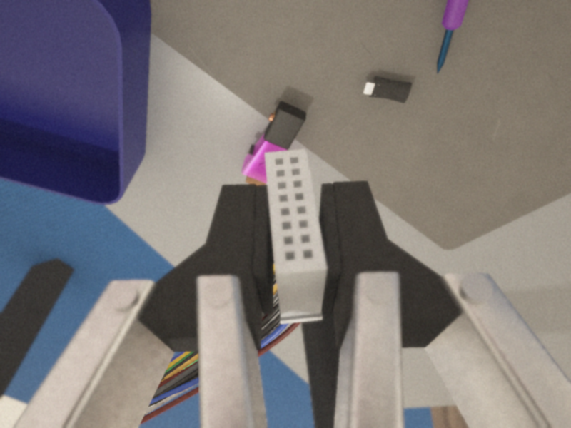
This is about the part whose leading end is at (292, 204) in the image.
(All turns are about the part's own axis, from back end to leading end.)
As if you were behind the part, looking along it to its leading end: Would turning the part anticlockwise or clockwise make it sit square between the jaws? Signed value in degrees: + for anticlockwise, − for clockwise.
5

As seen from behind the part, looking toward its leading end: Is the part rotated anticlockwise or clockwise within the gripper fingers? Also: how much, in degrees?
5 degrees clockwise

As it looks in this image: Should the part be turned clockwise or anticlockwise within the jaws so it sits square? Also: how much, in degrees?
5 degrees clockwise
